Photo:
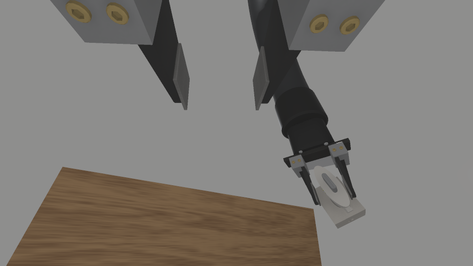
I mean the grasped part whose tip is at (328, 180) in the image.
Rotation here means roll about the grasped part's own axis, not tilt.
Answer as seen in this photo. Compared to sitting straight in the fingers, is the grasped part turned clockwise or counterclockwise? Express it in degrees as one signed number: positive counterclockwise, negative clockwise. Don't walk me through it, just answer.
16
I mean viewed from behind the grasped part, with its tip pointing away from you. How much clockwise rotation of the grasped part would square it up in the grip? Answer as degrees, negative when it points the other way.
-16
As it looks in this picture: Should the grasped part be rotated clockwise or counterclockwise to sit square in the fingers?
clockwise
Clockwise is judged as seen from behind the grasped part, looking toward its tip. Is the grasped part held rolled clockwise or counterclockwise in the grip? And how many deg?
16° clockwise
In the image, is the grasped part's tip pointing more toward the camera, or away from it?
toward
